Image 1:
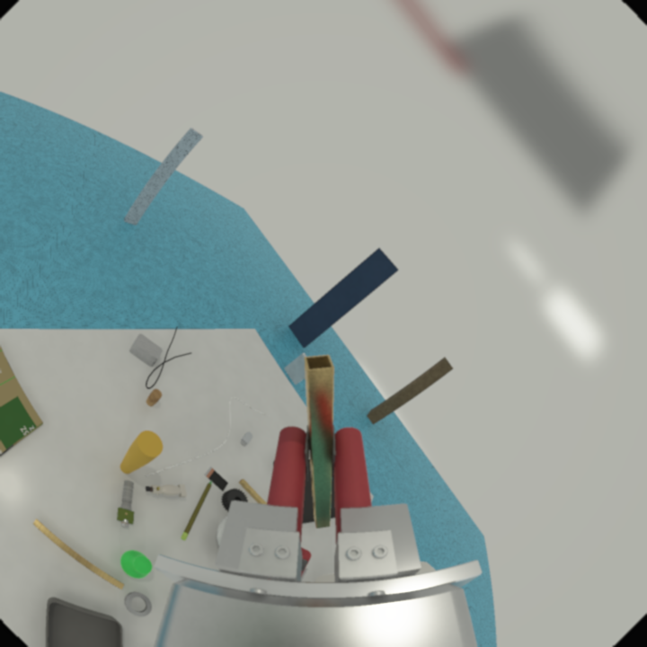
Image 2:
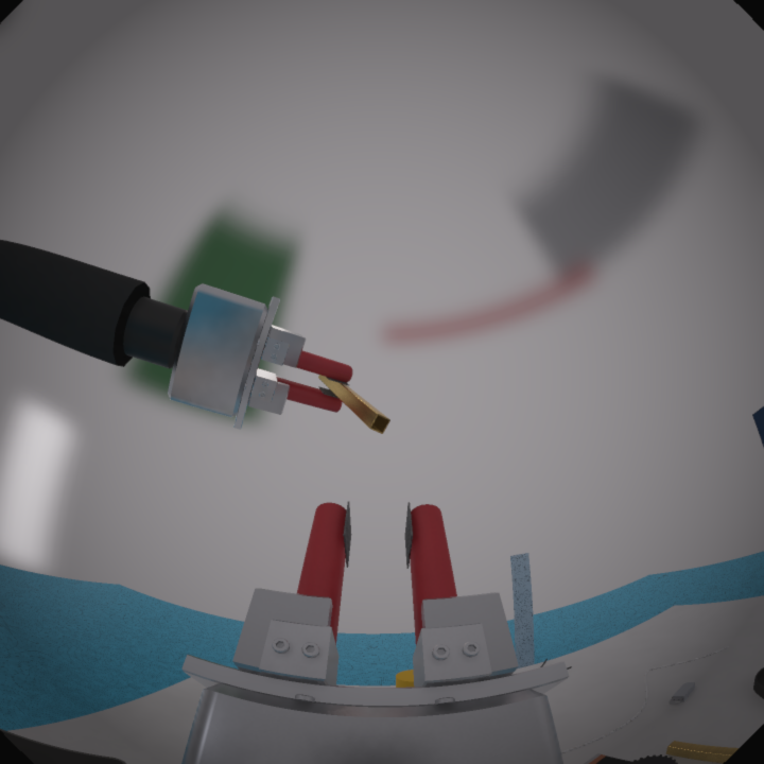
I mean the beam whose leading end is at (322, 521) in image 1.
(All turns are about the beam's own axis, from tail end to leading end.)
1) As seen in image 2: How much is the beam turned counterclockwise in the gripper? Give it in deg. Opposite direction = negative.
-10
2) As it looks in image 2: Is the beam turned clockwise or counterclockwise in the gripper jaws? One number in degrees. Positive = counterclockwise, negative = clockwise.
-10
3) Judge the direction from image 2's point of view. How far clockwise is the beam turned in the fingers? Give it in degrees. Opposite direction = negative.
10
